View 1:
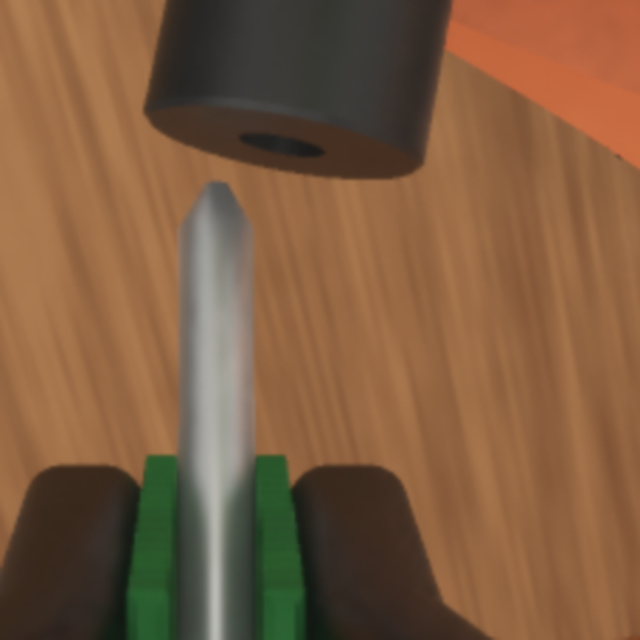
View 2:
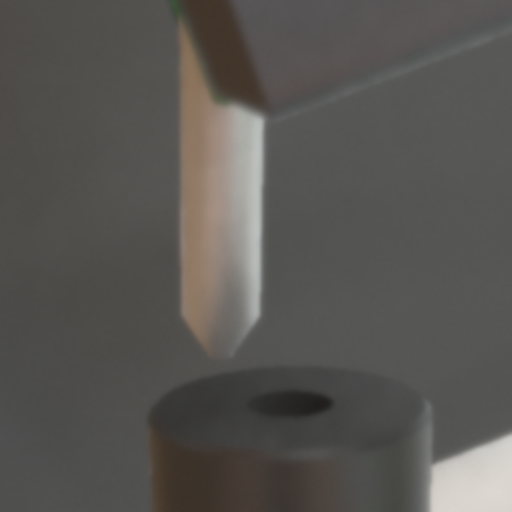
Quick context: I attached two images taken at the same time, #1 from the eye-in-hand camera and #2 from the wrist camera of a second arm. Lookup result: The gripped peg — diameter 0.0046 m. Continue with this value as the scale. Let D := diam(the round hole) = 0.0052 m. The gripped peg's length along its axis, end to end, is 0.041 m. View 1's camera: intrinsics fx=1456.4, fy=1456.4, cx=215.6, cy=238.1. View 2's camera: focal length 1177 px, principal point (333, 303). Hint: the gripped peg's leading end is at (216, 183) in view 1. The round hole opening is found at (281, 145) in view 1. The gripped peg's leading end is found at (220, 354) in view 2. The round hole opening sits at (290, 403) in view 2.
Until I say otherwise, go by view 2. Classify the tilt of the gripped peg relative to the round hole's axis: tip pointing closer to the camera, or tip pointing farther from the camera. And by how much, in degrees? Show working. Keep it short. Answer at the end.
If it were straight, the gripped peg would be seen about 75° from end-on
It's seen about 64° from end-on
Its back end leans 75 - 64 = 11° closer to the camera, so its tip points farther from the camera
Answer: 11° farther
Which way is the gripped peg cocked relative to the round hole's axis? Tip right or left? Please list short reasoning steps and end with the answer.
Tip at (220, 354)
10 mm back along its center line: (221, 198)
If it were straight, that would be at (215, 191)
The difference has a component of 6.5 px right
At about 17.24 px/mm, that's 6.5 / 17.24 = 0.4 mm
Its back end leans asin(0.4 / 10) = 2° that way, so its tip points left
Answer: Left
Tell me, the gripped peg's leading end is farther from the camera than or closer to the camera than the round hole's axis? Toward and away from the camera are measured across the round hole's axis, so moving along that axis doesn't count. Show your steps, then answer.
View 2: tip at (220, 354), round hole at (290, 403)
View 1: tip at (216, 183), round hole at (281, 145)
Let g be the gap along the axis, d the offset away from view 2's camera, and s the offset to the right in view 2
s ≈ -4.1 mm
In view 2 it looks 3.1 mm out along the axis: 0.95 g + 0.31 d + 0.01 s = 3.1
In view 1 it looks -3.5 mm across the axis (right is positive): -0.99 d + 0.16 s = -3.5
Solving: g = 2.4 mm, d = 2.9 mm
Answer: Farther
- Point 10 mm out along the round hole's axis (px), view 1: (250, 312)
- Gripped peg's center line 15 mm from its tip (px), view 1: (216, 431)
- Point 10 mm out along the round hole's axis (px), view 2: (287, 237)
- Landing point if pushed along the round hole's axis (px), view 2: (221, 391)
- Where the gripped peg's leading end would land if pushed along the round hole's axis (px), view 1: (223, 146)
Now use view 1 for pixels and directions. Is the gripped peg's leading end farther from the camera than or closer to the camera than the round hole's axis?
Farther
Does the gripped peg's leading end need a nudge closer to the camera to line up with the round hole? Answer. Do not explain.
Yes
